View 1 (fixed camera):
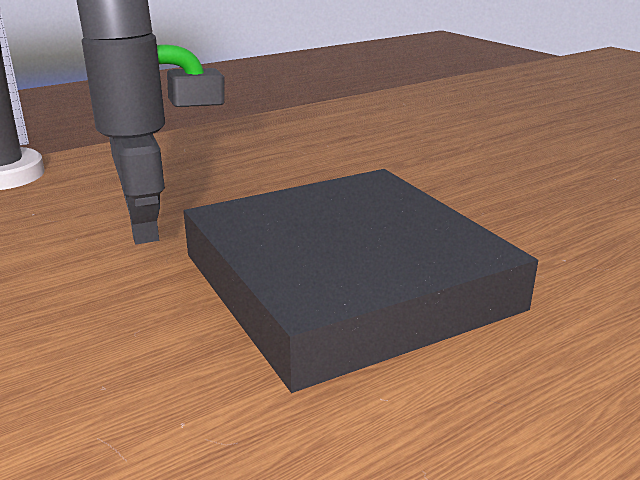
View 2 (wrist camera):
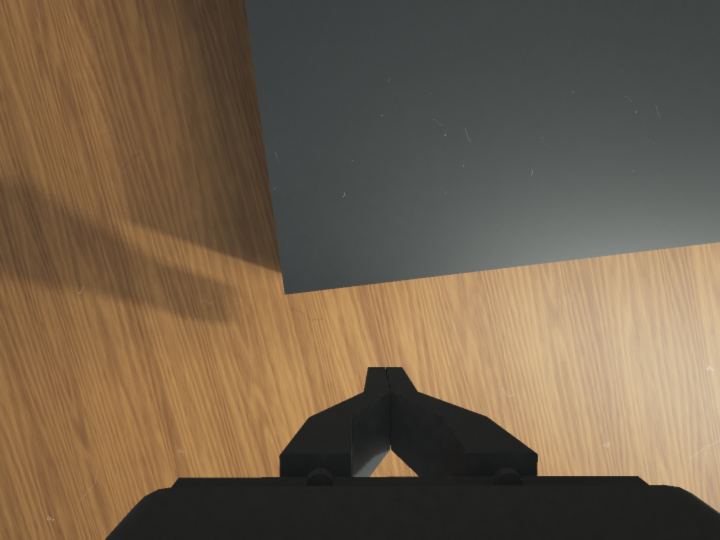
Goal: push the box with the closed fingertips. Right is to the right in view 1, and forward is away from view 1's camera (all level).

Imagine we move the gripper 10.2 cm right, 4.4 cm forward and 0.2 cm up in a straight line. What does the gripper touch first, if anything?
The box
